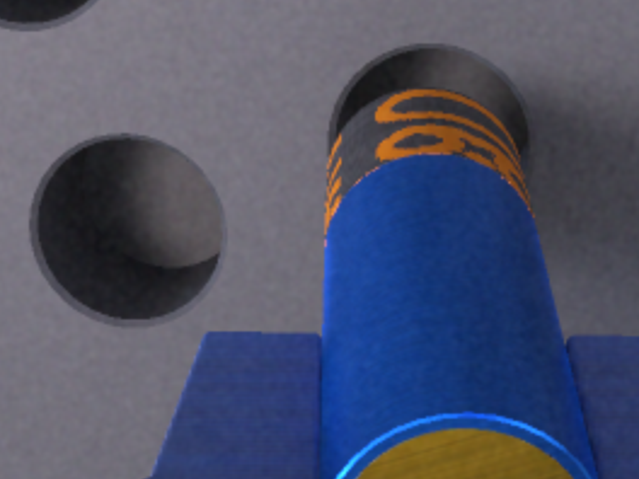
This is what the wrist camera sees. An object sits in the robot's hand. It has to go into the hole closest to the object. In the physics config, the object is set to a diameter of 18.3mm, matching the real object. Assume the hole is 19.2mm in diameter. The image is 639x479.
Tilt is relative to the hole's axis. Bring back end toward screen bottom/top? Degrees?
Toward screen top, 6°
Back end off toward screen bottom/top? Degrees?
Toward screen bottom, 6°
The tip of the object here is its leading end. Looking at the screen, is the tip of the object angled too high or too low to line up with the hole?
Too high
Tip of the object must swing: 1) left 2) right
2
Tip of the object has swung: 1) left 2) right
1
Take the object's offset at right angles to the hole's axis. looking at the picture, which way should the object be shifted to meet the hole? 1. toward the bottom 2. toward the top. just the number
2
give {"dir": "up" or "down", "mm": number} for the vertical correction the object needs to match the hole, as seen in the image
{"dir": "up", "mm": 1}
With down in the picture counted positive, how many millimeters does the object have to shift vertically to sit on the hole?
-1 mm
